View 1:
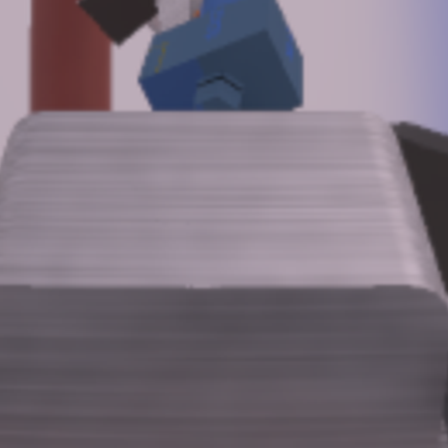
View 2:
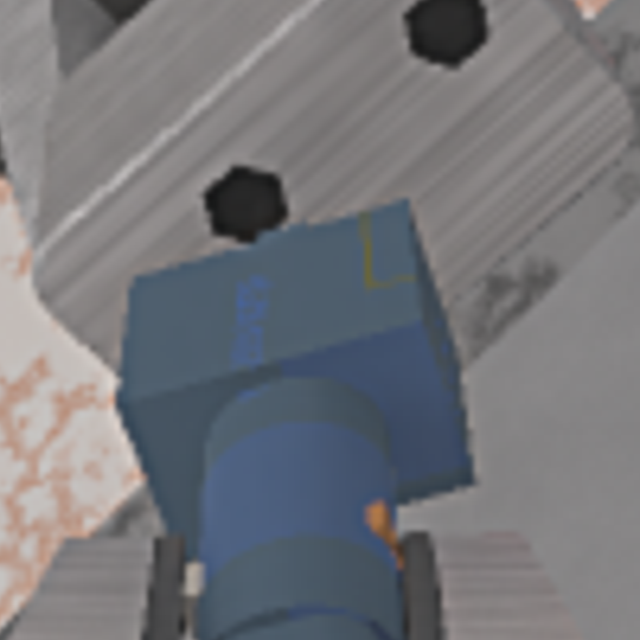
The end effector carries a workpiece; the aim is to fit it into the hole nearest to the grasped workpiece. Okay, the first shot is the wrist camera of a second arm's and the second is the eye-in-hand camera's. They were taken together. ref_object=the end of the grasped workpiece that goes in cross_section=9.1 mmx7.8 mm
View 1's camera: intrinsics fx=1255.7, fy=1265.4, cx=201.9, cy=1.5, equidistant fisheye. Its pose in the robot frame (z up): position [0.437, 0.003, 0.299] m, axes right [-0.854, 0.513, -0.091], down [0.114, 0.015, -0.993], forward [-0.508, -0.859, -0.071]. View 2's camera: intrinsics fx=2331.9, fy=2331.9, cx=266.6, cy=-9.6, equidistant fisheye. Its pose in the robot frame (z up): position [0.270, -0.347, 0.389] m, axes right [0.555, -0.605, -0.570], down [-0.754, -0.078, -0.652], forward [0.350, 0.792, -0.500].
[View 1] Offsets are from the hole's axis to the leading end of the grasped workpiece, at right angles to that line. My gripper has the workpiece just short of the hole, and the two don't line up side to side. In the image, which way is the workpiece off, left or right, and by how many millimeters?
Left, 4.6 mm
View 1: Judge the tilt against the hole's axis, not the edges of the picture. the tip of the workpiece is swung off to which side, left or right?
left
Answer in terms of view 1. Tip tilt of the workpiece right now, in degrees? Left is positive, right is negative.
+5°
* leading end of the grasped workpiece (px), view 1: (215,119)
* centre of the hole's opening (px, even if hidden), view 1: (246,177)
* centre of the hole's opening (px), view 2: (246,205)
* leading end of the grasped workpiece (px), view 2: (295,261)
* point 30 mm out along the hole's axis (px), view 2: (261,327)
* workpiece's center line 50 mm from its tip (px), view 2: (298,560)
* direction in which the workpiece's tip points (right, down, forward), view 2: [0.01, -0.34, 0.94]
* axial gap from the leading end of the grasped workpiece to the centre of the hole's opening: 21.9 mm
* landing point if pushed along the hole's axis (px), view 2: (280,177)
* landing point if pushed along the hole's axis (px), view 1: (216,178)
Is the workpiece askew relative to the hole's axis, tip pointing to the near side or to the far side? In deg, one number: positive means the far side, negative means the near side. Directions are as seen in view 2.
-3
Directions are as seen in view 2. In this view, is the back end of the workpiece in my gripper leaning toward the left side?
Yes
